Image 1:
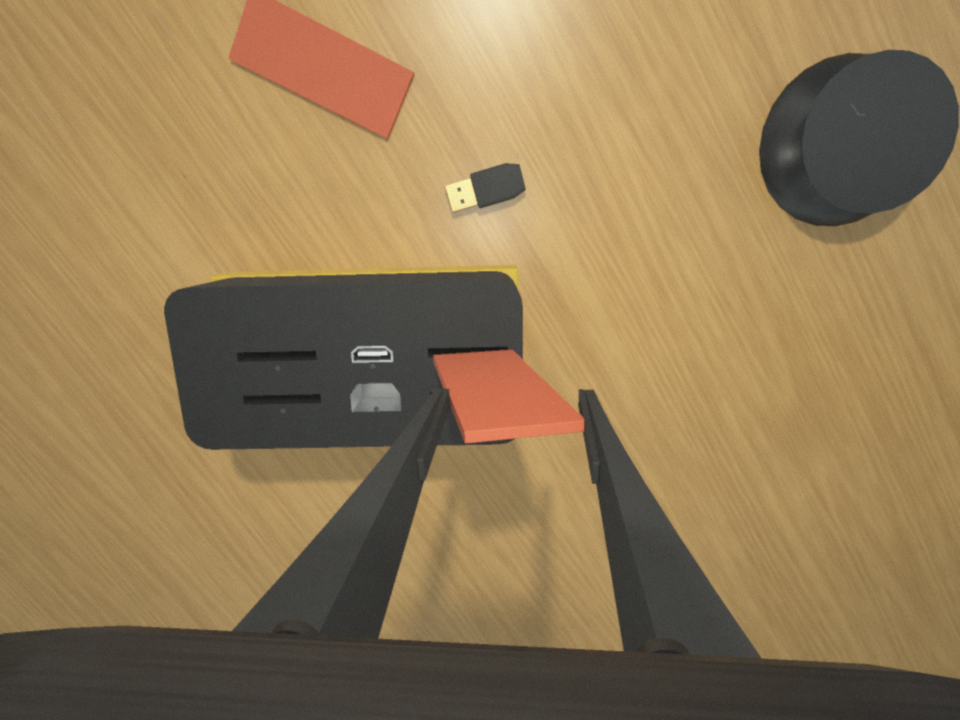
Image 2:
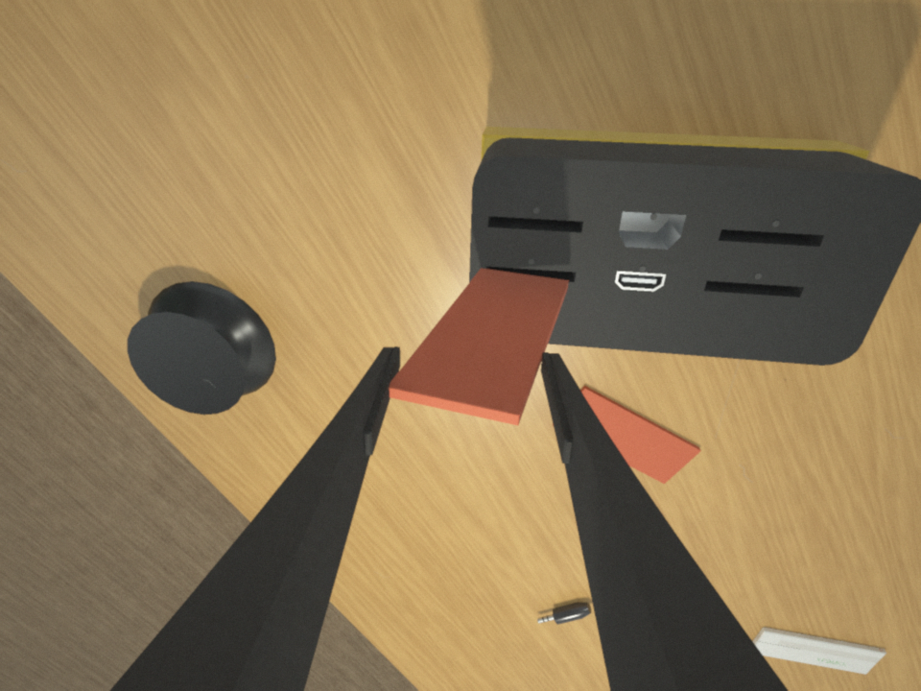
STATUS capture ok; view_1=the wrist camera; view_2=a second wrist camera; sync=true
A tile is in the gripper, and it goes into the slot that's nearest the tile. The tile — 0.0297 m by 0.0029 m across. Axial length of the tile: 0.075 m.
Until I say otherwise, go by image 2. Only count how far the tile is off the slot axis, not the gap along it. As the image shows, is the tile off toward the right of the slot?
No
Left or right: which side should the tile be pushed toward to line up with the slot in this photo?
right
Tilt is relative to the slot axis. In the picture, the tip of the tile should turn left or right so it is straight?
left
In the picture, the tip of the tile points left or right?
right
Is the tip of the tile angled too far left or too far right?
Too far right
